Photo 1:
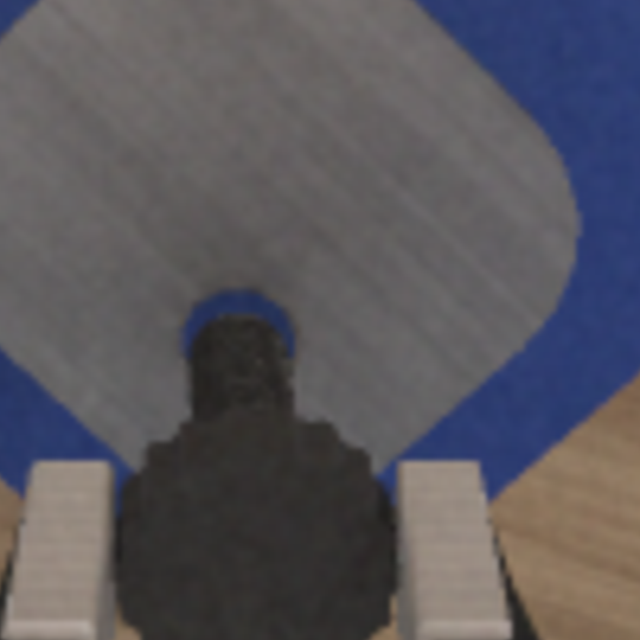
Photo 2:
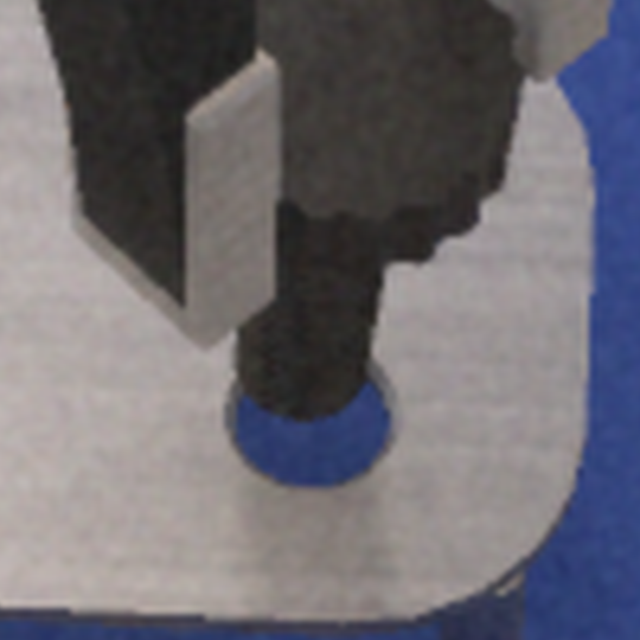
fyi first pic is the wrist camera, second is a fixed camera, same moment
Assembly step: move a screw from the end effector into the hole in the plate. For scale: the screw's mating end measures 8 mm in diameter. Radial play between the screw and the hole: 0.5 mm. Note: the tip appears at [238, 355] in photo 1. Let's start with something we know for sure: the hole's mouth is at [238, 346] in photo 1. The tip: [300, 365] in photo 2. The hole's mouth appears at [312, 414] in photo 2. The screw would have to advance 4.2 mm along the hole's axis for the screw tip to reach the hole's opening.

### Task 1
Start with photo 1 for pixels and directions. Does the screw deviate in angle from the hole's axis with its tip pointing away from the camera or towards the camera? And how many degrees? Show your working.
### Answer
If it were straight, the screw would be seen about 24° from end-on
It's seen about 27° from end-on
Its rear end leans 27 - 24 = 3° away from the camera, so its tip points towards the camera
So: Towards, 3°
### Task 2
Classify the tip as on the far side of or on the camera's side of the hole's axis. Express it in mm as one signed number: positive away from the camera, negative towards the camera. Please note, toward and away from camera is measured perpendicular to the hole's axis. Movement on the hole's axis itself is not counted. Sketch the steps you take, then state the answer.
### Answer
Photo 1: tip at [238, 355], hole at [238, 346]
Photo 2: tip at [300, 365], hole at [312, 414]
Let g be the gap along the axis, d the offset away from photo 1's camera, and s the offset to the right in photo 1
s ≈ 0.0 mm
In photo 1 it looks 0.7 mm out along the axis: 0.4 g + 0.92 d = 0.7
In photo 2 it looks 2.8 mm out along the axis: 0.51 g - 0.63 d + 0.58 s = 2.8
Solving: g = 4.2 mm, d = -1.1 mm
So: -1.1
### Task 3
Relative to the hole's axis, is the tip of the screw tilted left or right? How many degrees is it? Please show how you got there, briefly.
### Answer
Tip at [238, 355]
30 mm back along its center line: [256, 563]
If it were straight, that would be at [237, 539]
The difference has a component of 19.0 px right
At about 15.06 px/mm, that's 19.0 / 15.06 = 1.3 mm
Its rear end leans asin(1.3 / 30) = 2° that way, so its tip points left
So: Left, 2°
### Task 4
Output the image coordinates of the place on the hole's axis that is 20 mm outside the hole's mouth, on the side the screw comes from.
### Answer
[237, 458]
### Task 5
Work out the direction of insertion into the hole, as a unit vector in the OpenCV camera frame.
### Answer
[0.03, -0.30, 0.95]
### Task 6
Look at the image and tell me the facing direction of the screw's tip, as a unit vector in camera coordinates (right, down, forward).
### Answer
[-0.01, -0.35, 0.94]
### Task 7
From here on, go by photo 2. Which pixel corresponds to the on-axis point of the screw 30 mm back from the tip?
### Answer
[342, 84]
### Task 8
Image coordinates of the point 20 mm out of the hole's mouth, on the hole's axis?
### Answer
[314, 230]
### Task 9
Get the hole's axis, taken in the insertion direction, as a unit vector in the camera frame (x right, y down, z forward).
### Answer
[0.03, 0.47, 0.88]
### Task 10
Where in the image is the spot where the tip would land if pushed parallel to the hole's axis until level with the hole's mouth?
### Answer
[300, 403]
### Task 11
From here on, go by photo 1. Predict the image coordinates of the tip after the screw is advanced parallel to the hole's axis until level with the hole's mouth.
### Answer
[238, 333]
